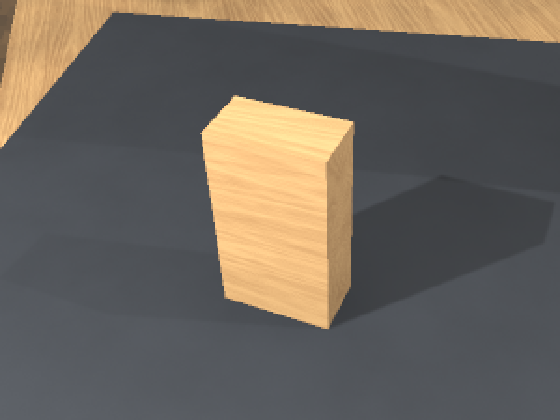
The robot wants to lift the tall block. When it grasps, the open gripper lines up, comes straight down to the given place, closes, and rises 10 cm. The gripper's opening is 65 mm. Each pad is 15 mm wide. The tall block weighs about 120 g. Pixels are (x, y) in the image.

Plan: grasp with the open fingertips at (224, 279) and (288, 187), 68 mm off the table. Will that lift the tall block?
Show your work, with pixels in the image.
Way in: a finger hits the tall block at (276, 114).
Answer: No
